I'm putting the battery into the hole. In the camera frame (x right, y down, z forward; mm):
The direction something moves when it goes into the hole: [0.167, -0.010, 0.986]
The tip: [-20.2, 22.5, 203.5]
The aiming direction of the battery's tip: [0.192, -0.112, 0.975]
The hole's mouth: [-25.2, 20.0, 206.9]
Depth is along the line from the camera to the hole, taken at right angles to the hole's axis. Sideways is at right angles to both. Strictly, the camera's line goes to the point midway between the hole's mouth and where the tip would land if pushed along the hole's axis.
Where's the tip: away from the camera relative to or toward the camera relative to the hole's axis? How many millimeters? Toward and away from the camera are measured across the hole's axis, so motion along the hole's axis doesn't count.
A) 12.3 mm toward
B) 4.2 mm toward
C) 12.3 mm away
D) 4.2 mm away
B
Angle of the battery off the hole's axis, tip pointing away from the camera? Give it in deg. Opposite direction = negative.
-4
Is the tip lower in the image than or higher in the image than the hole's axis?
Lower
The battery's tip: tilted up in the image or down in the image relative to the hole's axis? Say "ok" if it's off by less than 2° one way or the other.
Up
